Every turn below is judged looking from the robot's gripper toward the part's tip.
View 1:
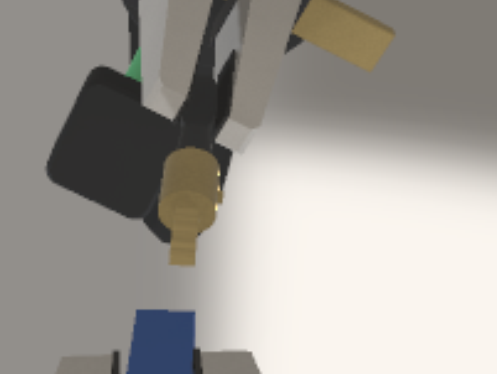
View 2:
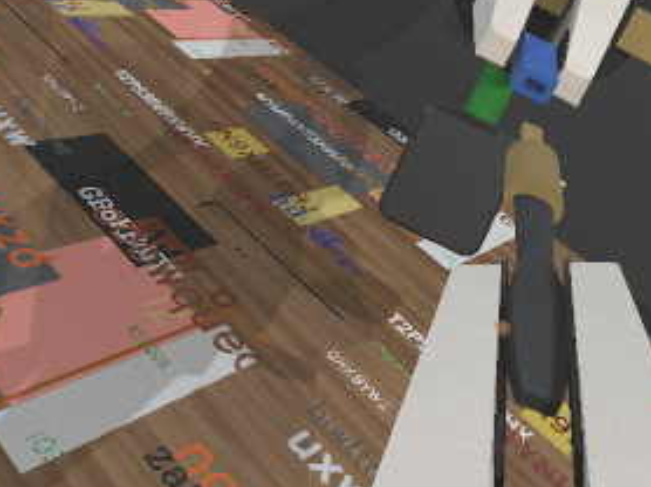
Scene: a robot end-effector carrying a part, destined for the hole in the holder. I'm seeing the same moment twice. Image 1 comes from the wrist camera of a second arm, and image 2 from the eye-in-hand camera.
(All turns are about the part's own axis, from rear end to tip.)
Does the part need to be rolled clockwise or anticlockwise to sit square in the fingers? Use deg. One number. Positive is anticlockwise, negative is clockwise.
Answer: +24
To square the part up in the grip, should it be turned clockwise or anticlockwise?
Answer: anticlockwise
